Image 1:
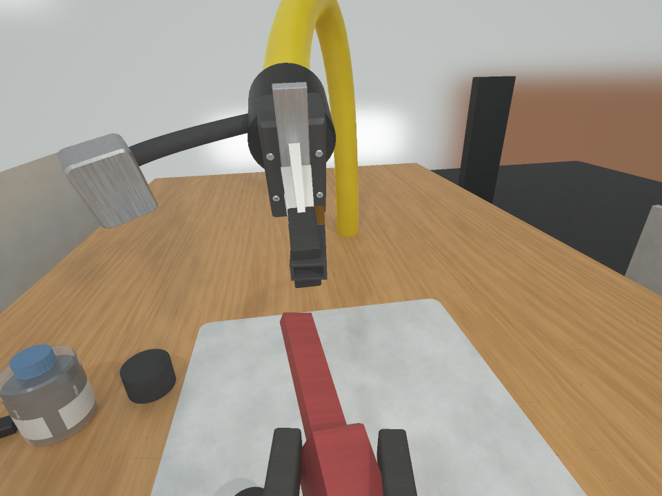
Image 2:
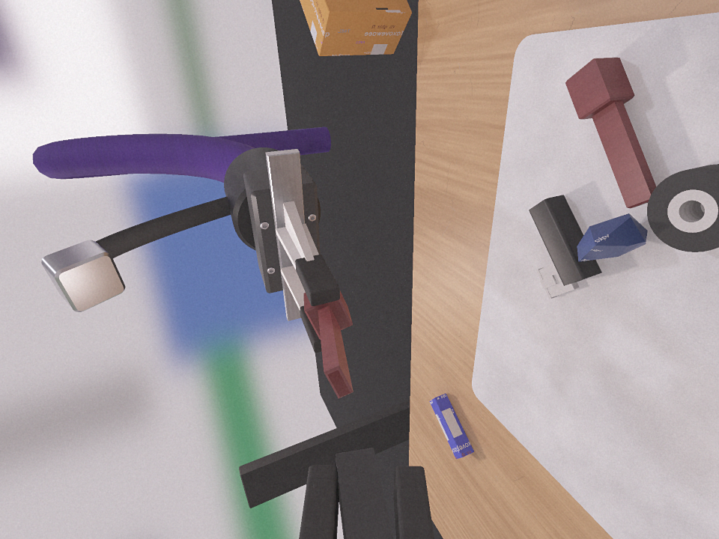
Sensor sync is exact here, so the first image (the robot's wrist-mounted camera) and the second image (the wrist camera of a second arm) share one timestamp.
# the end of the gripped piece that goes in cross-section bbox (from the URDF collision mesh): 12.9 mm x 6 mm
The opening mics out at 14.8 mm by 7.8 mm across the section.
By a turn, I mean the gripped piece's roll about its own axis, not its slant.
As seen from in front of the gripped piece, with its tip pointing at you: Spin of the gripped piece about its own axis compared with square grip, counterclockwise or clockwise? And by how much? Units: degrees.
Counterclockwise, 22°

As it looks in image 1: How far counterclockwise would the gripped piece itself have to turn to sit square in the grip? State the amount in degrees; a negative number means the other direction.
+22
